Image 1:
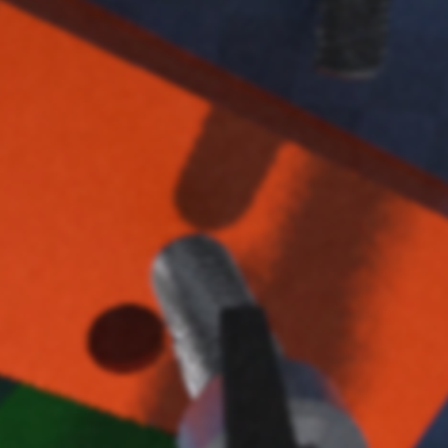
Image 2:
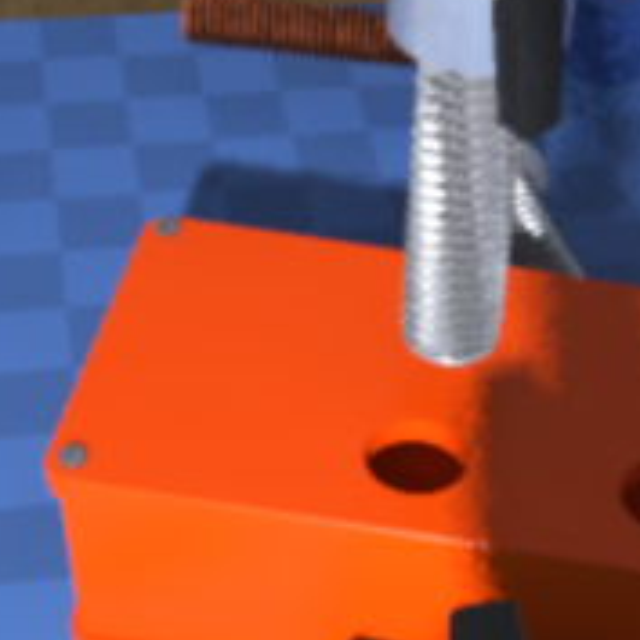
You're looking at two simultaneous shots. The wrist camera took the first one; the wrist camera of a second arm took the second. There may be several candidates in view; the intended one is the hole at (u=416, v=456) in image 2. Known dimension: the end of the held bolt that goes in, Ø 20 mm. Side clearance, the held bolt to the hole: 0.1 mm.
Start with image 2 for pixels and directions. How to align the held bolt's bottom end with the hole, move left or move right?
Left
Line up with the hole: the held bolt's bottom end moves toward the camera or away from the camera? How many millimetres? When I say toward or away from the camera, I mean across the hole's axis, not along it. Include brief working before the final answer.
Image 2: tip at (449, 334), hole at (416, 456)
Image 1: tip at (191, 270), hole at (126, 339)
Let g be the gap along the axis, d the offset away from image 2's camera, and s the offset to the right in image 2
s ≈ 4.5 mm
In image 2 it looks 24.5 mm out along the axis: 0.71 g + 0.71 d - 0.01 s = 24.5
In image 1 it looks -11.2 mm out along the axis: 0.5 g - 0.7 d + 0.51 s = -11.2
Solving: g = 8.9 mm, d = 25.7 mm
So: 25.7 mm toward
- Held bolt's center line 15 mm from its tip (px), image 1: (204, 299)
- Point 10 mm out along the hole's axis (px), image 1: (132, 359)
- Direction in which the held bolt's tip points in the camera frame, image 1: [-0.22, -0.46, 0.86]
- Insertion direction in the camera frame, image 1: [-0.22, -0.46, 0.86]
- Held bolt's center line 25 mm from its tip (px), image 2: (459, 232)
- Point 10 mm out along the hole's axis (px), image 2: (419, 418)
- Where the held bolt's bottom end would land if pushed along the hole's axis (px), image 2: (446, 368)
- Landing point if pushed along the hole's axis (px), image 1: (184, 253)
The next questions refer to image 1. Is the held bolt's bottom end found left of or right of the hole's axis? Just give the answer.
Right
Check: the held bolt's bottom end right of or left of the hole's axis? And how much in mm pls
20.1 mm right
